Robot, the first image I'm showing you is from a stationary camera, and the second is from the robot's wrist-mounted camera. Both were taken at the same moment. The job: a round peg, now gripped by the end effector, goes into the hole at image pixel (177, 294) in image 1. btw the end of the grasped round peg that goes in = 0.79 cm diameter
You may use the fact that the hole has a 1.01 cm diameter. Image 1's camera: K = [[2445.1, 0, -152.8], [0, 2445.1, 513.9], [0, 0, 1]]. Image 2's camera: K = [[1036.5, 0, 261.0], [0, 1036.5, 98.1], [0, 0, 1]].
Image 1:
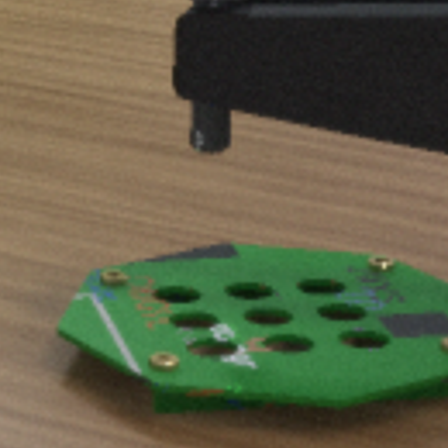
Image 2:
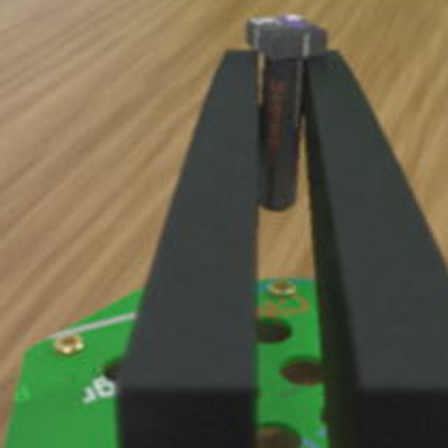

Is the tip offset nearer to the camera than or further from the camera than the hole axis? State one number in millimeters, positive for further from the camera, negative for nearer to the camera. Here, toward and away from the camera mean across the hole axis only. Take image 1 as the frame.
-0.7
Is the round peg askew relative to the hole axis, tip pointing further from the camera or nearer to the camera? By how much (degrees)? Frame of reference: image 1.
nearer, 3 degrees
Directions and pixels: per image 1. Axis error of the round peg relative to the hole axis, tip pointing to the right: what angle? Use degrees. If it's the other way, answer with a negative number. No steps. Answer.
1
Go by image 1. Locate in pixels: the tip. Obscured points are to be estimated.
(209, 150)
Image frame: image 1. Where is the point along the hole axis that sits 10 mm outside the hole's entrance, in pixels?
(178, 248)
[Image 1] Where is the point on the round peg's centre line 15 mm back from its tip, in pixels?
(212, 76)
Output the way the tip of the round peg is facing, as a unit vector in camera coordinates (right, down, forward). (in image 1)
[0.03, 0.92, 0.38]
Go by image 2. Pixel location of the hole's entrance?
(268, 329)
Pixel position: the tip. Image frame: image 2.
(274, 205)
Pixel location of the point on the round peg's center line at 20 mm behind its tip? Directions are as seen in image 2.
(281, 105)
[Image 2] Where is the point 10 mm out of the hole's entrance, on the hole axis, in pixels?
(269, 287)
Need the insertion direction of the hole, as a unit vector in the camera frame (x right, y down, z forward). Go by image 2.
[-0.02, 0.93, 0.36]
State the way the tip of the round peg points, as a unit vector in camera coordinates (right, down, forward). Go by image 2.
[-0.06, 0.94, 0.33]
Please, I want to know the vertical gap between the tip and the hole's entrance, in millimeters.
30.8 mm
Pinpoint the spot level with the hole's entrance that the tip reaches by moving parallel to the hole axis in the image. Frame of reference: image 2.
(271, 345)
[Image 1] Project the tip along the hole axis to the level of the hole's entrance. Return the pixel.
(203, 296)
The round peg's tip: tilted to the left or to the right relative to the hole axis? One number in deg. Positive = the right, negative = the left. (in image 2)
-2
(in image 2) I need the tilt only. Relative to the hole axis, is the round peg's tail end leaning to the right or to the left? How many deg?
right, 2 degrees
